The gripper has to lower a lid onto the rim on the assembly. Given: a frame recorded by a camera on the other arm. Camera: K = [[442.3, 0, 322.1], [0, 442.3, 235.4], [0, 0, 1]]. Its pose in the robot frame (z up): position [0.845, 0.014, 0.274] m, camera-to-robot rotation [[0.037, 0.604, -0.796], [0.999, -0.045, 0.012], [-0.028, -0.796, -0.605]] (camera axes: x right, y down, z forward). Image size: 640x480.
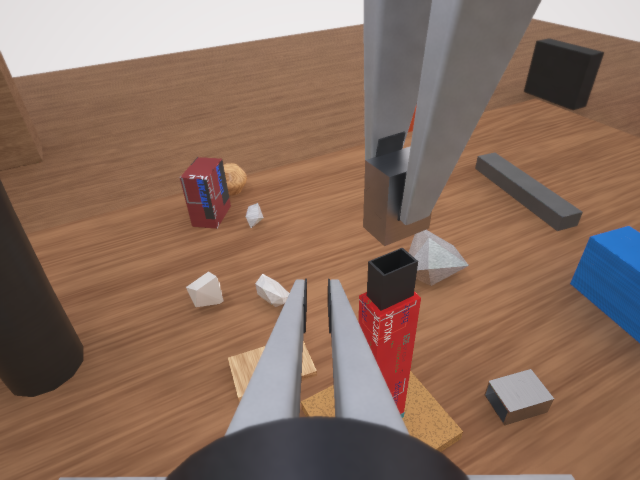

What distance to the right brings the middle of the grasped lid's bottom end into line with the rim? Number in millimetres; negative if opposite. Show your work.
Lower end at [395, 228], rim at [393, 261]
Gap along the axis ≈ 20.6 mm
Pushed straight on, it lands at [392, 264]
Its miss has a component of 0.2 px to the left
Scale that way ≈ 2.19 px/mm
Offset = 0.2 / 2.19 = 0.1 mm
Final answer: 0.1
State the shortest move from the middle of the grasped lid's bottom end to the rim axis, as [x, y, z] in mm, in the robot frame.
[-2.1, 0.6, 0.0]
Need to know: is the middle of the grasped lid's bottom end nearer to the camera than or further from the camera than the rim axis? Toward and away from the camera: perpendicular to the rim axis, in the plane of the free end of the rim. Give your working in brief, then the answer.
Lower end at [395, 228], rim at [393, 261]
Gap along the axis ≈ 20.6 mm
Pushed straight on, it lands at [392, 264]
Its miss has a component of 3.1 px nearer to the camera
Scale that way ≈ 1.4 px/mm
Offset = 3.1 / 1.4 = 2.2 mm
Final answer: Nearer
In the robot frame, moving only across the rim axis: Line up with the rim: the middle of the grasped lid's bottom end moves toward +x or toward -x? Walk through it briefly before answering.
Move to the right ≈ 0.1 mm, along [0.22, 0.98, 0.00]
Move further from the camera ≈ 2.2 mm, along [-0.98, 0.22, 0.00]
x: 0.1 × 0.22 + 2.2 × -0.98 = -2.1 mm
Final answer: -x
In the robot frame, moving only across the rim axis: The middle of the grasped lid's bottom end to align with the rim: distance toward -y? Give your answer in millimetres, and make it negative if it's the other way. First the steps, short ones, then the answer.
Move to the right ≈ 0.1 mm, along [0.22, 0.98, 0.00]
Move further from the camera ≈ 2.2 mm, along [-0.98, 0.22, 0.00]
y: 0.1 × 0.98 + 2.2 × 0.22 = 0.6 mm
Final answer: -0.6
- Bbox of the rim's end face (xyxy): [368, 247, 418, 276]
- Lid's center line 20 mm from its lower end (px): [399, 188]
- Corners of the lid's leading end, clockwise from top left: [362, 227], [406, 211], [429, 228], [384, 246]
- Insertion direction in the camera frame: [0.03, 0.80, 0.60]
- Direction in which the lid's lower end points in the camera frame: [0.03, 0.80, 0.60]
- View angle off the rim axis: 50 degrees
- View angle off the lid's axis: 54 degrees
